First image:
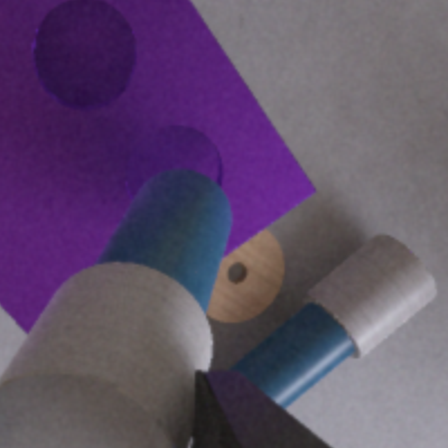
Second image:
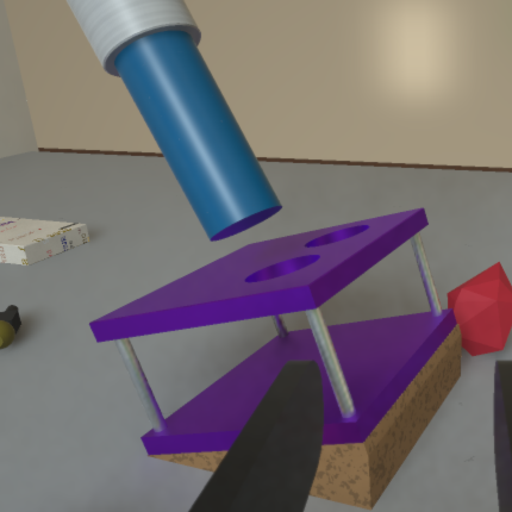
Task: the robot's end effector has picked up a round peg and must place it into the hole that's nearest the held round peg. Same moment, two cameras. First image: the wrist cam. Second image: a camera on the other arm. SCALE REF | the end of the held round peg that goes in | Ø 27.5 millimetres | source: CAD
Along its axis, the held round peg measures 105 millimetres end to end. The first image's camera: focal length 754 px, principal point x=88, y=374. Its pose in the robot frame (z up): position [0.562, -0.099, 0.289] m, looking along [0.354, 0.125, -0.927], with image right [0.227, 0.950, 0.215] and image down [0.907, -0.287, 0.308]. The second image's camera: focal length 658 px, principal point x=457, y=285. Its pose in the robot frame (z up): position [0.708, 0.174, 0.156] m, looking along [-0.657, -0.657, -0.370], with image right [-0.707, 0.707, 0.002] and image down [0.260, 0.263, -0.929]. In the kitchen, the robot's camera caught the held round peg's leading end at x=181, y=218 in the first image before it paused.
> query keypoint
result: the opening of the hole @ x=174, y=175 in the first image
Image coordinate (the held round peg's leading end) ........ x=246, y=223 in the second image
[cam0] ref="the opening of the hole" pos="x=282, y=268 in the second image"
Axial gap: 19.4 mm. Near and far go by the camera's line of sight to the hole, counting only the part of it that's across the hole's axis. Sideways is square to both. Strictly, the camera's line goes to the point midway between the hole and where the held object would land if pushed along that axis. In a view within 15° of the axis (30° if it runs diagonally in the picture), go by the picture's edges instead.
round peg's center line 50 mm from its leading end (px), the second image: x=177, y=95
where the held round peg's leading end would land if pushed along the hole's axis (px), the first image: x=174, y=198
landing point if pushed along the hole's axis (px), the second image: x=265, y=274

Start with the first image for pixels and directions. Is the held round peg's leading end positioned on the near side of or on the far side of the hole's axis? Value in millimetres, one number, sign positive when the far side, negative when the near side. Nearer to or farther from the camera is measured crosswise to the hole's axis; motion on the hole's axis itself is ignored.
6

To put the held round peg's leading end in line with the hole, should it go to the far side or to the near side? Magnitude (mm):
near side, 6 mm
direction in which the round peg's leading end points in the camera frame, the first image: [0.26, -0.54, 0.80]
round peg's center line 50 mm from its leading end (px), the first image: x=143, y=302
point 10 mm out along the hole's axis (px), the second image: x=273, y=242
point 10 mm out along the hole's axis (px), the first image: x=177, y=184

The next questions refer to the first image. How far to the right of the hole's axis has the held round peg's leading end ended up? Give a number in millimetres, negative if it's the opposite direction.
-2

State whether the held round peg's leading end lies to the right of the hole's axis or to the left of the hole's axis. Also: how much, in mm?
left, 2 mm

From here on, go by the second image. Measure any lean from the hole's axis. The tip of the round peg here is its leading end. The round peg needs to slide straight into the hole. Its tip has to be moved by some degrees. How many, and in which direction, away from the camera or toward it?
14 degrees, away from the camera.

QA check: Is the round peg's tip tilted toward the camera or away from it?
The tip is tilted 14° toward the camera.

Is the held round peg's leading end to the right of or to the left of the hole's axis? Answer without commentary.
left

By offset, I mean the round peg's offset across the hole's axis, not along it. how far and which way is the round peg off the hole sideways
7 mm left
